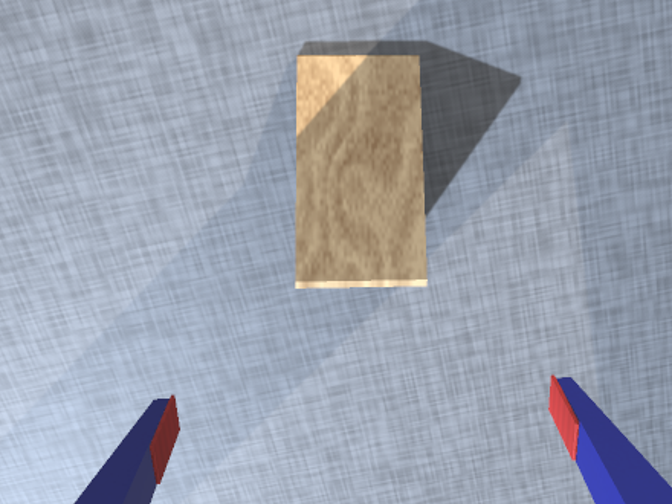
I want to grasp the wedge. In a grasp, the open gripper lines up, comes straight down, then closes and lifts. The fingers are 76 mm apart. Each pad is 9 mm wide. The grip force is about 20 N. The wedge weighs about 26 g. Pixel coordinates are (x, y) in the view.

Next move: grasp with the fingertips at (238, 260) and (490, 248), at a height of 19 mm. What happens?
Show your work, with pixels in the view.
Way in: clear.
The fingers overlap it by 17 mm from their tips.
Width at the pads: 36 mm
Once gripped, the pads press on it head-on.
Weight: about 26 g
Center of mass: (359, 187), 20 mm horizontally from the middle of where it's gripped
The pads can hold that.
Answer: It's held firmly, and lifts cleanly.
